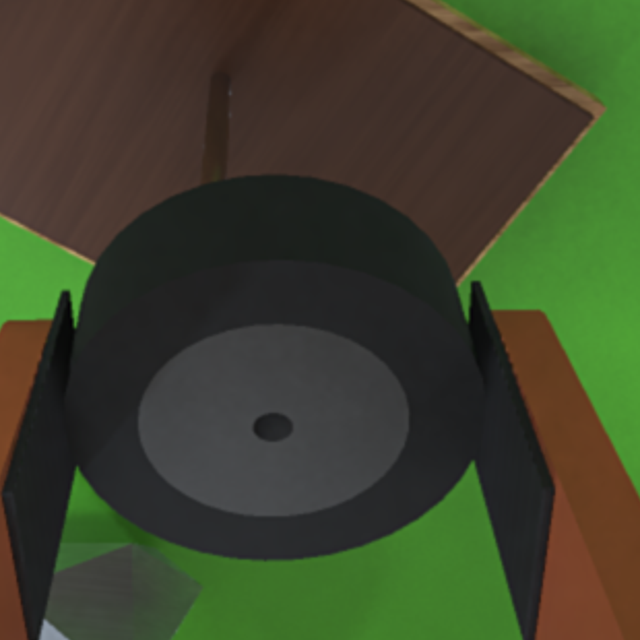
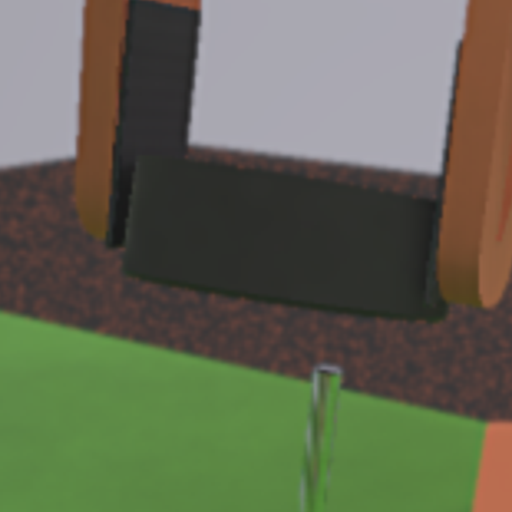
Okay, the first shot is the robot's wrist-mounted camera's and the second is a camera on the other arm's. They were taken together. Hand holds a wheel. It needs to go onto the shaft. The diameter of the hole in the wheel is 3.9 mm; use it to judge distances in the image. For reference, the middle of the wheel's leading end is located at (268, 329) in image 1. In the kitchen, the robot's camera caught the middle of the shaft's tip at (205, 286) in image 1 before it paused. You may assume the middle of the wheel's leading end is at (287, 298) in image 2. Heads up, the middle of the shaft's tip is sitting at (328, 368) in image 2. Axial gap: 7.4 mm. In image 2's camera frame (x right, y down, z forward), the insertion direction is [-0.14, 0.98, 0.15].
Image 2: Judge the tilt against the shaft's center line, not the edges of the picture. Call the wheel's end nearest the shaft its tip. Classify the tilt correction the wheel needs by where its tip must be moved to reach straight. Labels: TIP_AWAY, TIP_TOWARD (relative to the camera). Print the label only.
TIP_AWAY
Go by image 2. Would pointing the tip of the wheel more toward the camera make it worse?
Yes
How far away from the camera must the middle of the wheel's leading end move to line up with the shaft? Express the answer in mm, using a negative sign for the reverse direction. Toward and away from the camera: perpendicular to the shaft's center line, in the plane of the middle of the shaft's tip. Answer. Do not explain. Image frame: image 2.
-3.5
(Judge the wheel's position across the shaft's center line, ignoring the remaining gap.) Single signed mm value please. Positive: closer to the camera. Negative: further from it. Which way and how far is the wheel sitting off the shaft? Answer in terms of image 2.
-3.5
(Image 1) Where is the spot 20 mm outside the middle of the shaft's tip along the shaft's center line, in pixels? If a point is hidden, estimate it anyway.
(198, 394)
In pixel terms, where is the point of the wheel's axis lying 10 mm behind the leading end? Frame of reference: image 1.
(271, 395)
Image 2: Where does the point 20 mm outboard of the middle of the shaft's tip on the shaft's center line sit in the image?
(347, 206)
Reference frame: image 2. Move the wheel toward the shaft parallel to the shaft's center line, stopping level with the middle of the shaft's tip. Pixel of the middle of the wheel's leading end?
(280, 356)
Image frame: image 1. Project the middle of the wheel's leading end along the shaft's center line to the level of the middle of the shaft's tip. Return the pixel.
(267, 292)
